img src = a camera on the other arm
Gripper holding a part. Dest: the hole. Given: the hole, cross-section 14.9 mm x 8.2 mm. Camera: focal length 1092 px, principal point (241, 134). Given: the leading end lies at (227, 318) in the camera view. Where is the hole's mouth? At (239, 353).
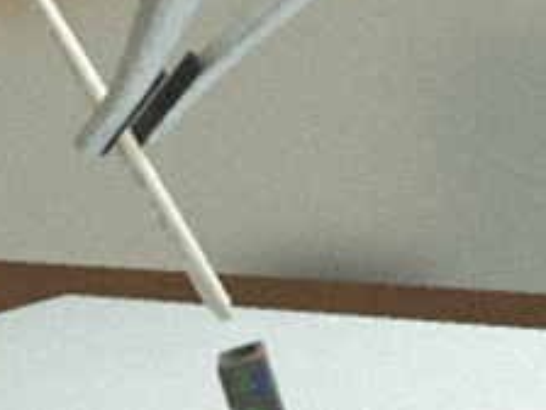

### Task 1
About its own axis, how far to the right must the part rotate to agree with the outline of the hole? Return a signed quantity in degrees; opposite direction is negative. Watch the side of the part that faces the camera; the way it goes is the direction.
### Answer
-13

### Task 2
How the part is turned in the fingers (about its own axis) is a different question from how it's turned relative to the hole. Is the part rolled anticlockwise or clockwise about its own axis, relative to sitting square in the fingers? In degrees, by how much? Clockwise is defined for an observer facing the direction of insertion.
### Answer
Clockwise, 33 degrees

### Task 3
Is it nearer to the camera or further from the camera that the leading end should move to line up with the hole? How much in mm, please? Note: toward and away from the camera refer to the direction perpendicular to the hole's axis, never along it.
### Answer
Hard to tell from this view: probably between 4.0 mm nearer and 9.0 mm further. A closer look or another angle would help.
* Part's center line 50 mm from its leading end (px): (120, 137)
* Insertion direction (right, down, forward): [0.31, 0.95, 0.01]
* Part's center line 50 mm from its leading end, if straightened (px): (161, 118)
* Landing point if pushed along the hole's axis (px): (238, 353)
